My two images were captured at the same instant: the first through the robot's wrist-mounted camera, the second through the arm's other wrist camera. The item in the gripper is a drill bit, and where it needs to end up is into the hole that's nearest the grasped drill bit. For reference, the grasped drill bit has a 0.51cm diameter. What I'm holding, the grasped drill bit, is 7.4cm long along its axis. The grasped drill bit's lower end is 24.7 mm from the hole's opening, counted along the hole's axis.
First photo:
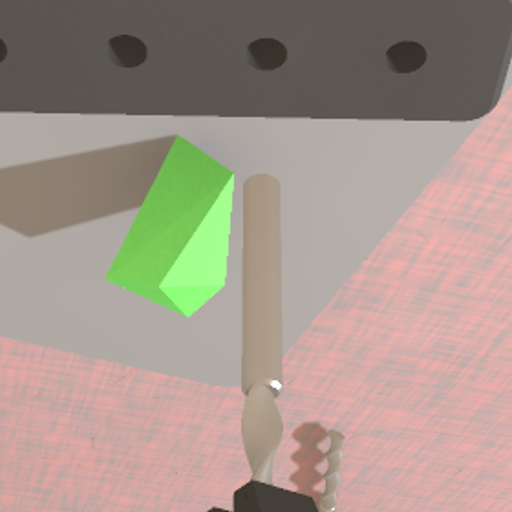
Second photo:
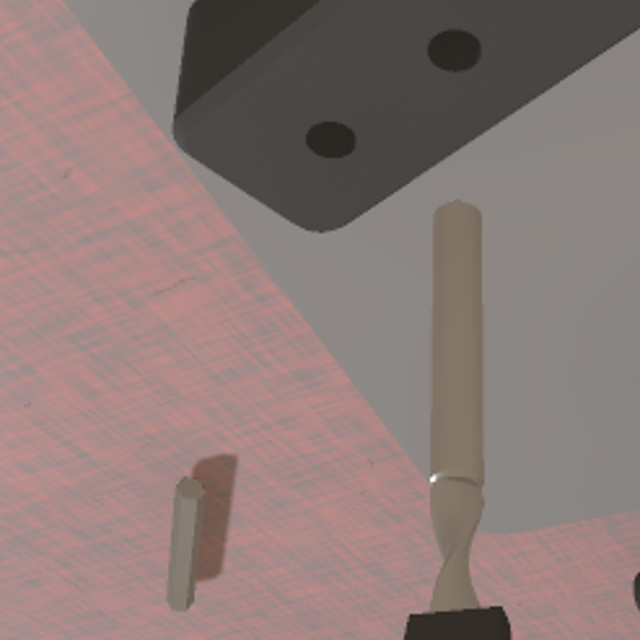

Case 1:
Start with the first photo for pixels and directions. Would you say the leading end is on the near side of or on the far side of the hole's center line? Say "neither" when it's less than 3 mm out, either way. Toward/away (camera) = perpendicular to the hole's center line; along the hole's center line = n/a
neither
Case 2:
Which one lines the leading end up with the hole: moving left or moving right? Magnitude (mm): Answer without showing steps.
right, 1 mm
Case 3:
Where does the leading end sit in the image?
[261, 183]
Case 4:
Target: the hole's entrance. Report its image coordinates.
[266, 54]
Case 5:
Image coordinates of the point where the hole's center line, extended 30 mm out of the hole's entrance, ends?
[267, 213]
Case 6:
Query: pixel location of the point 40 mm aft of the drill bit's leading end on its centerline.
[262, 440]
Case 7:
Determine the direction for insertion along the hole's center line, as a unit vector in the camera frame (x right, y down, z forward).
[0.00, -0.86, 0.50]
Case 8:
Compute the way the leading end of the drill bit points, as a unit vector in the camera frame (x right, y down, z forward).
[0.00, -0.86, 0.50]
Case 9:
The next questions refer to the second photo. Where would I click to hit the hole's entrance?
[454, 51]
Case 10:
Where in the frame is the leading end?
[457, 214]
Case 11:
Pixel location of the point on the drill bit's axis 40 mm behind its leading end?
[456, 549]
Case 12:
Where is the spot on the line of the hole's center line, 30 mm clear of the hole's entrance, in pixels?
[453, 258]
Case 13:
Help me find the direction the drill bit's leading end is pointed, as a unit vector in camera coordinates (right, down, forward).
[0.00, -0.86, 0.50]
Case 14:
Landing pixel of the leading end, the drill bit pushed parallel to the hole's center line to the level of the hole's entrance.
[458, 46]
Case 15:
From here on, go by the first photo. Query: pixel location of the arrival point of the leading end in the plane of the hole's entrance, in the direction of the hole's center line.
[261, 55]
